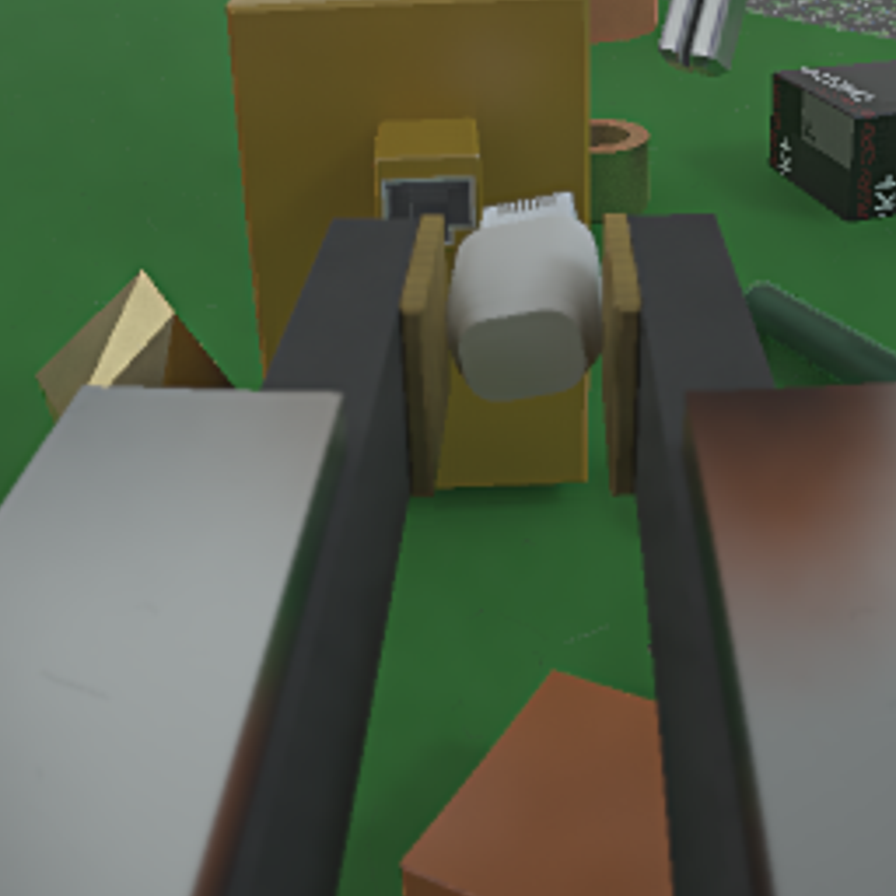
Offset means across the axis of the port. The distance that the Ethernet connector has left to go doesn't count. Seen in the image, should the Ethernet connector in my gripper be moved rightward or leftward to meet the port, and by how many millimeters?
Leftward, 14 mm

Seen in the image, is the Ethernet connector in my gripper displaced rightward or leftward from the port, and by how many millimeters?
Rightward, 14 mm

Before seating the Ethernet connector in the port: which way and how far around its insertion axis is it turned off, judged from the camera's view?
counterclockwise 11°

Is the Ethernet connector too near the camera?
Yes

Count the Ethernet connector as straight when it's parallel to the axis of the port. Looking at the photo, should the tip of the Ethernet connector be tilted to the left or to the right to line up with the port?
To the left.
